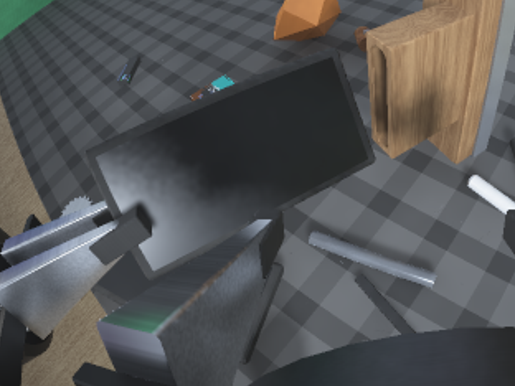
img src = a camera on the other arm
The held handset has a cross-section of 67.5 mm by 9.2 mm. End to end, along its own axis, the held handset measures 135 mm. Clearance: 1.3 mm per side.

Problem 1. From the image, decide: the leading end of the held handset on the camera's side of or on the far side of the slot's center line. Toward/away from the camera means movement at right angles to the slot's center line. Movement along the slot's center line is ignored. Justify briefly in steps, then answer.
Leading end at (354,105), slot at (380,101)
Gap along the axis ≈ 12.1 mm
Pushed straight in, it lands at (372,96)
Its miss has a component of 4.7 px away from the camera
Scale that way ≈ 0.75 px/mm
Offset = 4.7 / 0.75 = 6.3 mm
=> far side

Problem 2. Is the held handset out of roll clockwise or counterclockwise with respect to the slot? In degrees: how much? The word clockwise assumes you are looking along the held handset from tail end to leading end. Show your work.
Across its leading end, its midline runs from (334,49) to (373,159)
Matched to the slot, that would run from (355,55) to (353,147)
So it's rolled about 36° counterclockwise
=> 36 degrees counterclockwise

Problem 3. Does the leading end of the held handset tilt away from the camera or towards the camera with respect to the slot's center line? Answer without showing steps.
away

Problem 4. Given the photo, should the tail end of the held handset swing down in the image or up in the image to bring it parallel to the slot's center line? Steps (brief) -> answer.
Leading end at (354,105)
50 mm back along its center line: (271,143)
If it were straight, that would be at (272,148)
The difference has a component of 4.4 px up in the image
At about 2.0 px/mm, that's 4.4 / 2.0 = 2.2 mm
Its tail end leans asin(2.2 / 50) = 3° that way, so its leading end points down in the image
=> down

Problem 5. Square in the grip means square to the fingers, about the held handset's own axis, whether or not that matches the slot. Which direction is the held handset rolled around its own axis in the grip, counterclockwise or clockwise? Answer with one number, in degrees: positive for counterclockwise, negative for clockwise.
18
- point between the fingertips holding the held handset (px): (143,207)
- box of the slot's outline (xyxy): [371, 46, 387, 147]
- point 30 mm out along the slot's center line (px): (332,126)
